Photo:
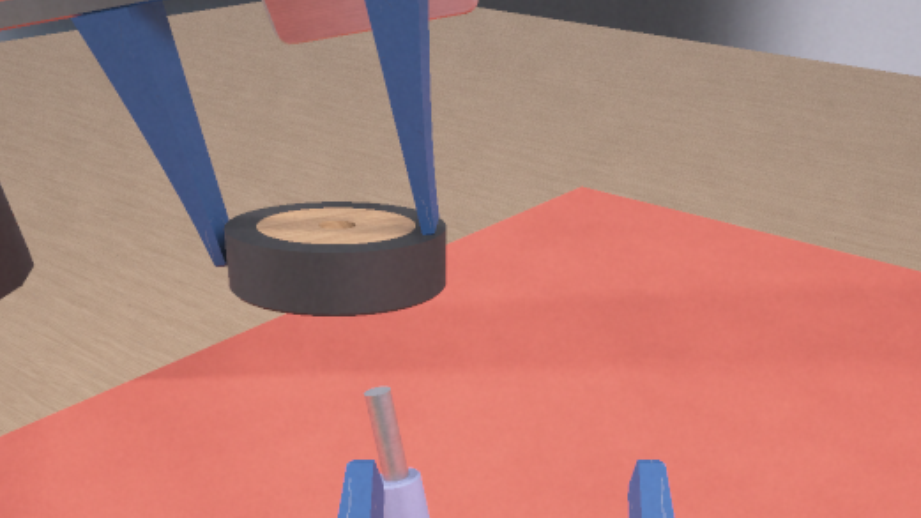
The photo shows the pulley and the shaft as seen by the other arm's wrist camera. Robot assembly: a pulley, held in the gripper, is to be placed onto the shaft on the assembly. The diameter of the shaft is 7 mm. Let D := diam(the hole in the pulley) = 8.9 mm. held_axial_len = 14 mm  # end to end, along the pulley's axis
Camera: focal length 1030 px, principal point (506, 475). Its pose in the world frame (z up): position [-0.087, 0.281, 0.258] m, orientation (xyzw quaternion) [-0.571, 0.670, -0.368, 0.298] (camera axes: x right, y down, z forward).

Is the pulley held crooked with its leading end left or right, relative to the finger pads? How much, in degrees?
Left, 11.0°
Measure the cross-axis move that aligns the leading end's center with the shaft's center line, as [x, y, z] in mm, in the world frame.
[2.1, -3.2, 0.1]
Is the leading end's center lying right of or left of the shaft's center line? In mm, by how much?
Left, 3.3 mm
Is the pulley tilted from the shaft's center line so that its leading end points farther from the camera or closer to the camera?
Farther
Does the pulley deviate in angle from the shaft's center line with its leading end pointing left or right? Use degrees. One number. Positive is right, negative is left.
-10.0
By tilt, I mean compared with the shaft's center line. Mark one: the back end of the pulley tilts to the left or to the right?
right
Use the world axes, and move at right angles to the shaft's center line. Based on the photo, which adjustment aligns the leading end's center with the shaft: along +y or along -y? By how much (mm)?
-y, 3.2 mm
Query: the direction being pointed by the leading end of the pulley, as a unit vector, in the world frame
[-0.12, 0.03, -0.99]
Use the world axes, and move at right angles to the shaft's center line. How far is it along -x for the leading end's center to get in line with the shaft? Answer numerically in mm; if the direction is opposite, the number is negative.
-2.1
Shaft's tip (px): (377, 391)
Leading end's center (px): (339, 284)
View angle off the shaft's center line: 72.6°
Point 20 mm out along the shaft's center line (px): (360, 315)
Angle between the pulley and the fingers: 13.8°
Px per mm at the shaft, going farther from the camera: 1.2
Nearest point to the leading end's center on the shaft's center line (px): (352, 280)
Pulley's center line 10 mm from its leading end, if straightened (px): (330, 243)
